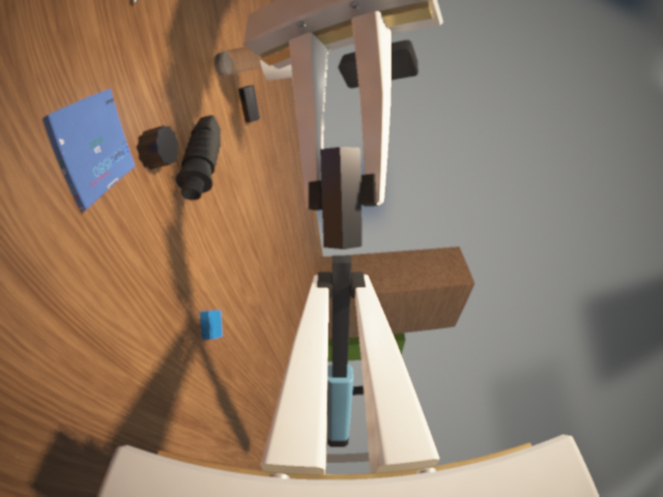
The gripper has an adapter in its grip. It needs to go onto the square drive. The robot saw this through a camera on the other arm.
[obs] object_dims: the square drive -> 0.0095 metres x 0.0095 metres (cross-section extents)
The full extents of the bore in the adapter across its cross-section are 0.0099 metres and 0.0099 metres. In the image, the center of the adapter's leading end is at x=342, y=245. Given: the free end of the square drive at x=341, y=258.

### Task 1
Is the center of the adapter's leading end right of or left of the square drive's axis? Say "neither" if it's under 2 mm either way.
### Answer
neither

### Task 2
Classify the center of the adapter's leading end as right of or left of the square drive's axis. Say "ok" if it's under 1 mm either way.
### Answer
ok

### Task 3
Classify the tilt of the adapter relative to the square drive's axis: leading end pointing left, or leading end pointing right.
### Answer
right

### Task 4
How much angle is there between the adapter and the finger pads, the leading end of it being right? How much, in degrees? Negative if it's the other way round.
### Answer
-5

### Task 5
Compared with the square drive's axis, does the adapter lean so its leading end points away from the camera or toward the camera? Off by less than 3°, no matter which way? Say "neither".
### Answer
toward

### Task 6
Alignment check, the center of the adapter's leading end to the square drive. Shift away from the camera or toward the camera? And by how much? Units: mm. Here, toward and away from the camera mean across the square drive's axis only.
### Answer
1.3 mm toward
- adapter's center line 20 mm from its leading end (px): x=341, y=204
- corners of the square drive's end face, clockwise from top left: x=332, y=255, x=350, y=255, x=351, y=262, x=332, y=262
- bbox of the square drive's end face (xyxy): [332, 255, 351, 262]
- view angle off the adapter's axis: 78°
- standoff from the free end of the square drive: 6.8 mm
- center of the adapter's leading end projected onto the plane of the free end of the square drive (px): x=342, y=257
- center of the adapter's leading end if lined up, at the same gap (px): x=341, y=246
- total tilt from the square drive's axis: 9°
